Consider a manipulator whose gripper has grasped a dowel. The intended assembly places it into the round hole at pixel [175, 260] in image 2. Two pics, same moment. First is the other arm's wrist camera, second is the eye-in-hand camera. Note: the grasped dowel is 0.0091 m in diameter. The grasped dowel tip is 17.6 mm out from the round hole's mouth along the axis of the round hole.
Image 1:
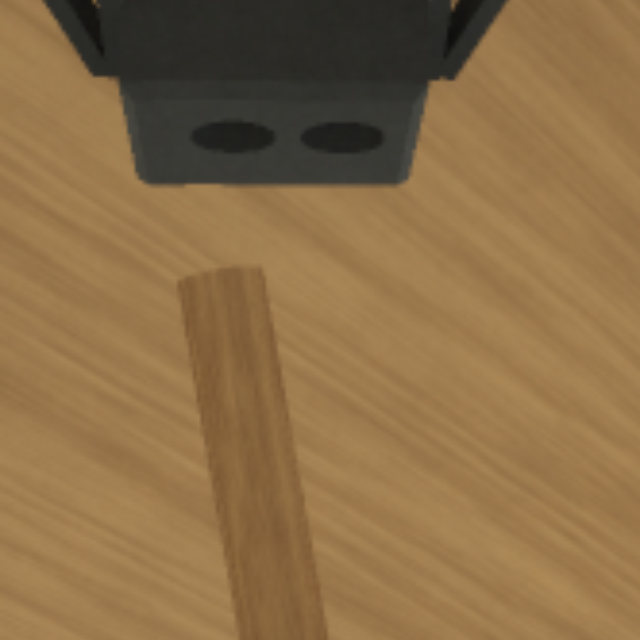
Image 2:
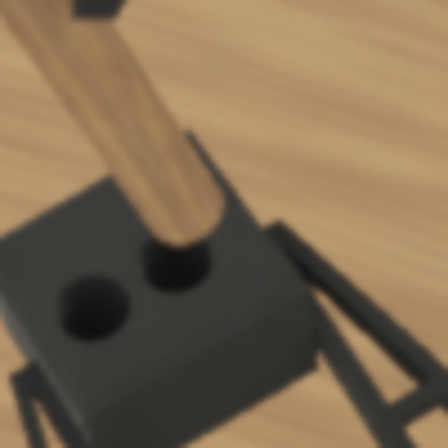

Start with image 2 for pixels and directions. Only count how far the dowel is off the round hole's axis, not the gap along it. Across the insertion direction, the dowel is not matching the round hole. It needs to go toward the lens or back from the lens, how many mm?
Back from the lens, 4.2 mm.
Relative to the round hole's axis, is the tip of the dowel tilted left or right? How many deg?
right, 12.2°
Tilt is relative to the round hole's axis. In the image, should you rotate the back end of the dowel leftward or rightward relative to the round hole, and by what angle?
Rightward, 12.2°
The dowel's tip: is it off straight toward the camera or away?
Toward, by 3.8°.
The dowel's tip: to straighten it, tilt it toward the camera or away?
Away, by 3.8°.
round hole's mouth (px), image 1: (233, 137)
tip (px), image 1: (220, 276)
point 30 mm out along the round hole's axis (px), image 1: (229, 402)
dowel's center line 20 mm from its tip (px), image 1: (253, 464)
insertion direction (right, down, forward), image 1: [0.00, -0.99, 0.10]
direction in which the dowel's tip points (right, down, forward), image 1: [-0.17, -0.98, -0.03]
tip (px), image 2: (185, 209)
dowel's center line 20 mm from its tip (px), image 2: (122, 115)
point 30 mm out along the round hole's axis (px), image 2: (142, 126)
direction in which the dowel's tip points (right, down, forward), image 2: [0.40, 0.34, 0.85]
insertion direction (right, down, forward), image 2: [0.19, 0.33, 0.92]
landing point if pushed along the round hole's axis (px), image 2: (202, 283)
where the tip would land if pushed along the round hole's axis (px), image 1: (222, 120)
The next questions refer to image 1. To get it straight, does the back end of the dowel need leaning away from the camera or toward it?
Toward the camera
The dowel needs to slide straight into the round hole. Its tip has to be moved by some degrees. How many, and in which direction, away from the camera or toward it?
7.3 degrees, away from the camera.
